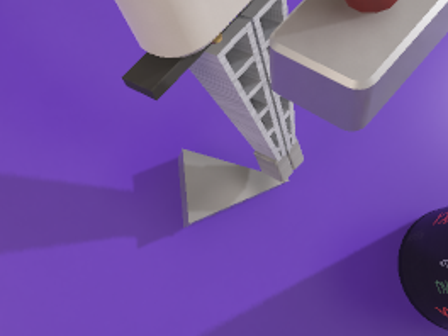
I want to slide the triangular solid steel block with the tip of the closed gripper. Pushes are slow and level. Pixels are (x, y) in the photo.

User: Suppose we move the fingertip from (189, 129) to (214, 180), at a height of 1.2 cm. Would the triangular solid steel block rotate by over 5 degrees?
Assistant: Yes.
